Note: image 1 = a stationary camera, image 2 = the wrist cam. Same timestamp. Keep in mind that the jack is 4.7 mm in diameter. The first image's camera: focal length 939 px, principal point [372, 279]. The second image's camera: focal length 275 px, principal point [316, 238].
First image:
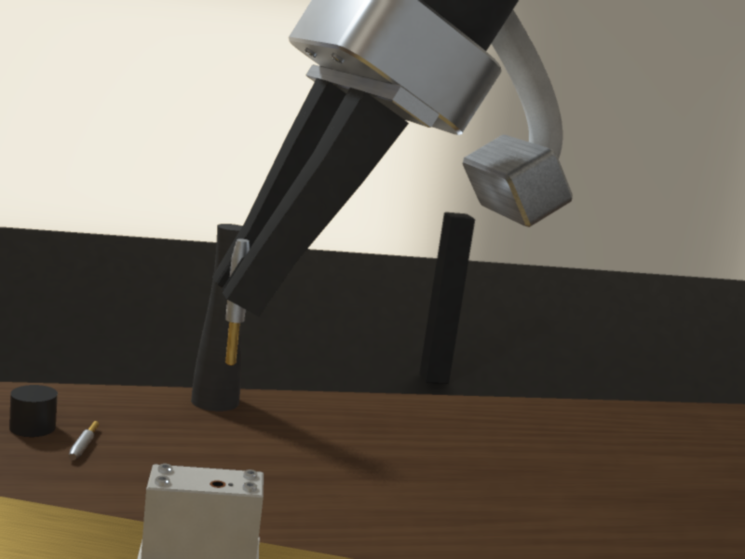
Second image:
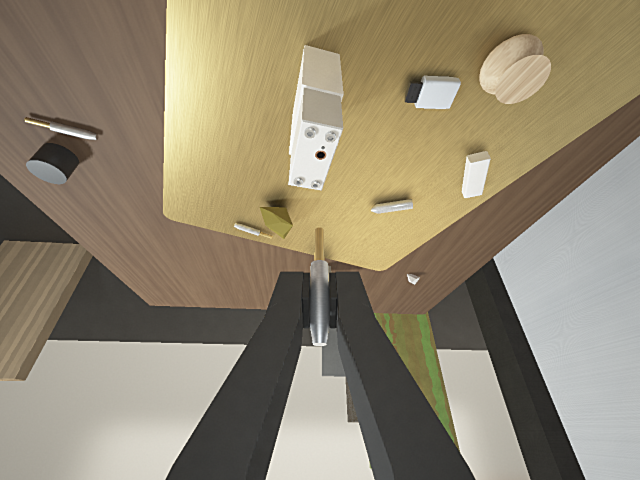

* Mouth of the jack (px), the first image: [217, 484]
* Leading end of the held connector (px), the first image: [230, 363]
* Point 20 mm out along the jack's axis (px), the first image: [222, 438]
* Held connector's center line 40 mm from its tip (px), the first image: [240, 264]
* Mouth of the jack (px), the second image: [320, 155]
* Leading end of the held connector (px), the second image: [319, 229]
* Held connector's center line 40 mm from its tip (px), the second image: [319, 317]
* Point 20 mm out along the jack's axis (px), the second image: [320, 180]
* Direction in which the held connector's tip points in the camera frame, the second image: [0.00, -0.82, 0.57]
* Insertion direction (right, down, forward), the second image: [0.00, -0.82, 0.57]
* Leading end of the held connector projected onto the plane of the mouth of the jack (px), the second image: [319, 154]
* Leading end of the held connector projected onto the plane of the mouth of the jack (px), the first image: [218, 483]

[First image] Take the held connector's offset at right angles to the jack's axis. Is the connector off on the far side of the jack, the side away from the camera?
Yes

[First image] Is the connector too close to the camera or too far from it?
Too far
